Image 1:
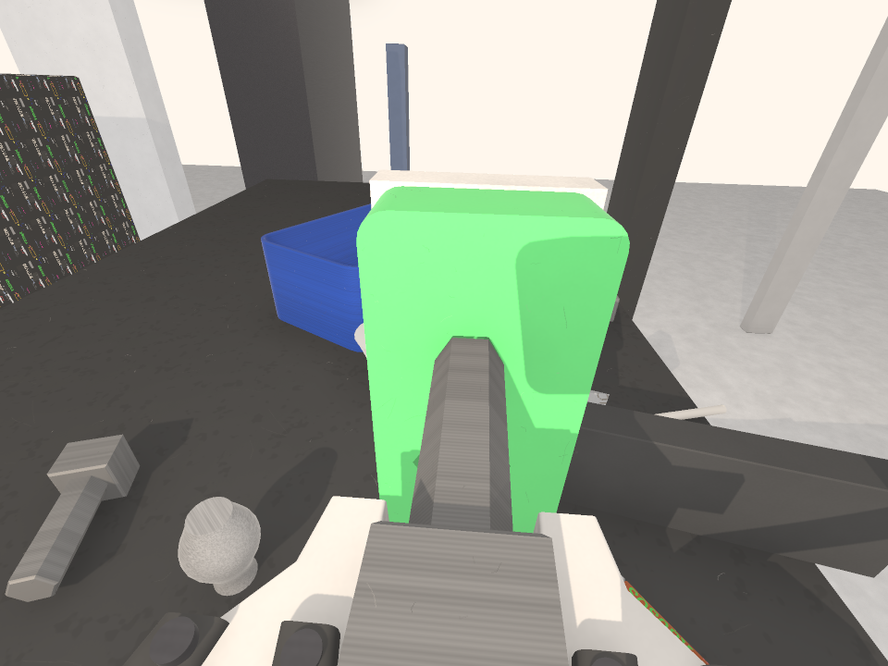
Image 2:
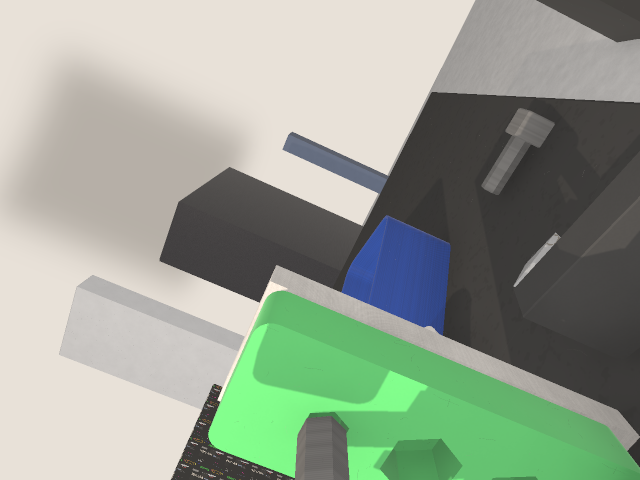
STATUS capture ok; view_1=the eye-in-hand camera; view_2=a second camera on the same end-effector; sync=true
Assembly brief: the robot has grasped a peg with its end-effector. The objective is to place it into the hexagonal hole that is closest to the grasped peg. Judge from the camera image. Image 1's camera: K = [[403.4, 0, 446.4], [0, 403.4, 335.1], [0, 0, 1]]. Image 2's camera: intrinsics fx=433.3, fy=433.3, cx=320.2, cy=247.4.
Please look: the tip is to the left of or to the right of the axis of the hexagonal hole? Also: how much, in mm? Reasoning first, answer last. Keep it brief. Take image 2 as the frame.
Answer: Tip at (321,430), hexagonal hole at (324,429)
Gap along the axis ≈ 0.9 mm
Pushed straight in, it lands at (321,428)
Its miss has a component of 2.8 px to the left
Scale that way ≈ 2.88 px/mm
Offset = 2.8 / 2.88 = 1.0 mm
So: left, 1.0 mm
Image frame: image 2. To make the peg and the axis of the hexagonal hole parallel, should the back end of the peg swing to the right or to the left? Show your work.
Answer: Tip at (321,430)
10 mm back along its center line: (321,455)
If it were straight, that would be at (320,453)
The difference has a component of 1.8 px to the right
At about 3.08 px/mm, that's 1.8 / 3.08 = 0.6 mm
Its back end leans asin(0.6 / 10) = 3° that way, so its tip points to the left
So: left
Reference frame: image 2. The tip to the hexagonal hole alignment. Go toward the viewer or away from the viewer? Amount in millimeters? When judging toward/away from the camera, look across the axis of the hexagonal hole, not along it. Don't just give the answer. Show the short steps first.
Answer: Image 2: tip at (321,430), hexagonal hole at (324,429)
Image 1: tip at (469,360), hexagonal hole at (469,361)
Let g be the gap along the axis, d the offset away from image 2's camera, and s the offset to the right in image 2
s ≈ -1.0 mm
In image 2 it looks 0.3 mm out along the axis: 0.69 g + 0.73 d = 0.3
In image 1 it looks 0.1 mm across the axis (right is positive): -0.96 d + 0.27 s = 0.1
Solving: g = 0.8 mm, d = -0.4 mm
So: away, 0.4 mm
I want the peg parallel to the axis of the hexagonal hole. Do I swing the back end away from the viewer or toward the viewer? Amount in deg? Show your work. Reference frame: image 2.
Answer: If it were straight, the peg would be seen about 44° from end-on
It's seen about 48° from end-on
Its back end leans 48 - 44 = 4° away from the viewer, so its tip points toward the viewer
So: toward, 4°
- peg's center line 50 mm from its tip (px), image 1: (457,577)
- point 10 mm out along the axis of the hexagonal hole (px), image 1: (469,387)
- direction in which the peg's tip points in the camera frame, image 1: [0.08, -0.59, 0.80]
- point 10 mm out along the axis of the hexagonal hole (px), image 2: (323,452)
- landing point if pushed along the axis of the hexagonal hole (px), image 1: (469,358)
